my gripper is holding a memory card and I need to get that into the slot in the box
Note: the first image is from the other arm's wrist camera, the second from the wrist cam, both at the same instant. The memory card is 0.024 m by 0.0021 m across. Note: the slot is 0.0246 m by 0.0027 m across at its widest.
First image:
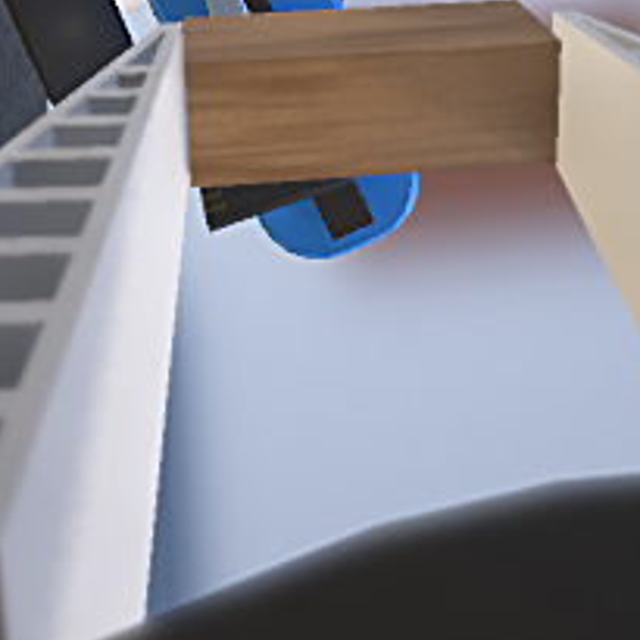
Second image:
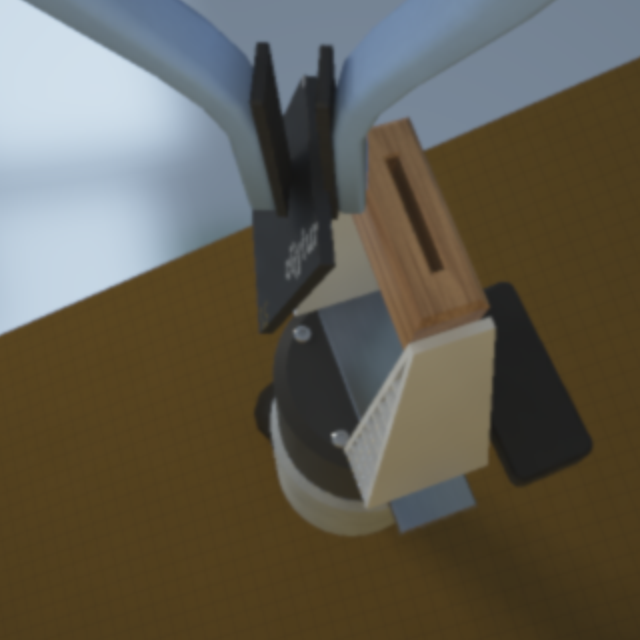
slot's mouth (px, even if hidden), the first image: (355, 55)
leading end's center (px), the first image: (281, 203)
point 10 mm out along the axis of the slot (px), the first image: (342, 27)
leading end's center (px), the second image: (261, 258)
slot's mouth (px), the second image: (415, 212)
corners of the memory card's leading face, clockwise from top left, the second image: (249, 185), (262, 186), (272, 334), (258, 334)
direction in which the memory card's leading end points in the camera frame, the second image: [-0.33, 0.24, 0.91]
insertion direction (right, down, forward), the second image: [-0.10, 0.29, 0.95]
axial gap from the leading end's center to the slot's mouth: 20 mm
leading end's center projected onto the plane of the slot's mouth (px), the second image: (264, 302)
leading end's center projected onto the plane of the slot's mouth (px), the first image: (296, 284)

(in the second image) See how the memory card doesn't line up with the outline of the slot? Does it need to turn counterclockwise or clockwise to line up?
counterclockwise

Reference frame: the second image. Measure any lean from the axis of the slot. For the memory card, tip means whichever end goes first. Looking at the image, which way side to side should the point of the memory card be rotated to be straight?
Right

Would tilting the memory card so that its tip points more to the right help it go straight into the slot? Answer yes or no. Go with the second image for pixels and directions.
yes

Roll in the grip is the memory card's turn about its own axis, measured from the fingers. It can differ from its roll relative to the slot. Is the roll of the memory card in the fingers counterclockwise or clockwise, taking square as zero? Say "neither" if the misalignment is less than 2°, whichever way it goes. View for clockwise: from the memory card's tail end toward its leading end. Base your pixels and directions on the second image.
counterclockwise

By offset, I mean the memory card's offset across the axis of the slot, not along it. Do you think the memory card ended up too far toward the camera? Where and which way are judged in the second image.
Yes

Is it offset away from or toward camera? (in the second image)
Toward

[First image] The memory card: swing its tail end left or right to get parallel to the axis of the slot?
right

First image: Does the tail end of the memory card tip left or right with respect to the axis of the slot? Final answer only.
left
